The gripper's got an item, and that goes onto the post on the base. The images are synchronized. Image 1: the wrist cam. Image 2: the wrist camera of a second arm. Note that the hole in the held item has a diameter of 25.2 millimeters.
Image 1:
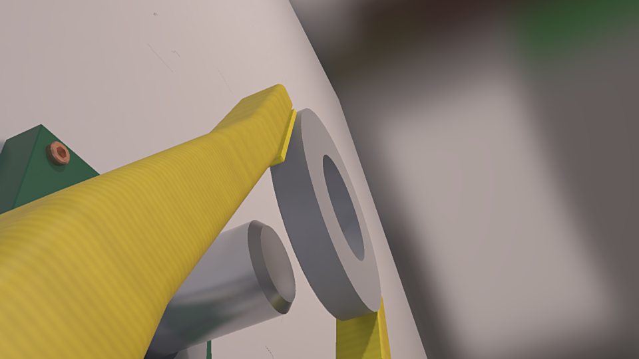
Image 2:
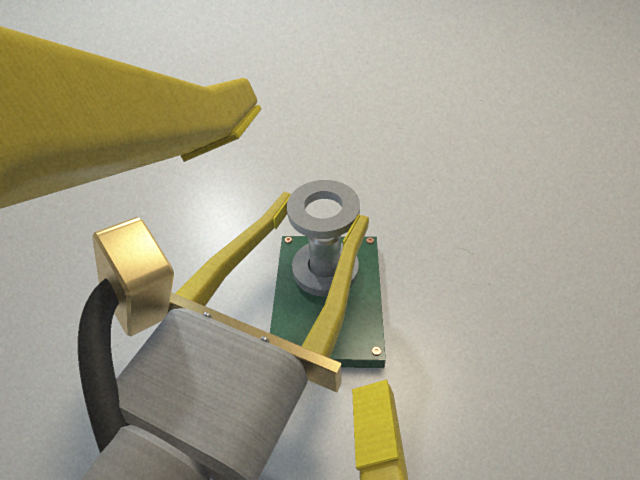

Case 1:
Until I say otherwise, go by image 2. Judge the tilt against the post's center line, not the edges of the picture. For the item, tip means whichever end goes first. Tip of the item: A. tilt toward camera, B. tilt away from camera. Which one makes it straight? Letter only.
A

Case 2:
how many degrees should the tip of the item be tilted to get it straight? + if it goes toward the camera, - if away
+2.6°

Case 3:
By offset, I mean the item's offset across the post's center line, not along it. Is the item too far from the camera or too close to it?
Too far from the camera, by 8.0 mm.

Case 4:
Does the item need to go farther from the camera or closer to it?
Closer to the camera, by 8.0 mm.
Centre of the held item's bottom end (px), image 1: (314, 217)
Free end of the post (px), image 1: (278, 262)
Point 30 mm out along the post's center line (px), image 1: (407, 215)
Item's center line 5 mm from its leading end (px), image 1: (334, 210)
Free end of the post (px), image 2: (324, 231)
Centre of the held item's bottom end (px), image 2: (323, 212)
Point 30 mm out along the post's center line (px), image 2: (323, 197)
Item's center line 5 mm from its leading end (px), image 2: (323, 206)
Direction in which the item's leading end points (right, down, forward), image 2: [0.04, 0.66, 0.75]
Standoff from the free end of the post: 10.2 mm
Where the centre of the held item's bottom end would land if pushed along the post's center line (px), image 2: (324, 223)
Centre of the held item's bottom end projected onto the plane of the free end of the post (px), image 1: (274, 232)

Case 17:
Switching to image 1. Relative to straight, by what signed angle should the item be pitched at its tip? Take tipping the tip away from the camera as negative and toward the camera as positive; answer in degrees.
+2.3°

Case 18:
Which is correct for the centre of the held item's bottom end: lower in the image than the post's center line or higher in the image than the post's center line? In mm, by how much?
Higher, 6.7 mm

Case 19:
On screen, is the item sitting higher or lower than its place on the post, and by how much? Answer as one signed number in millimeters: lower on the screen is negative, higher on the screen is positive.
+6.7 mm

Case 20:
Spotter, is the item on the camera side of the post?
No
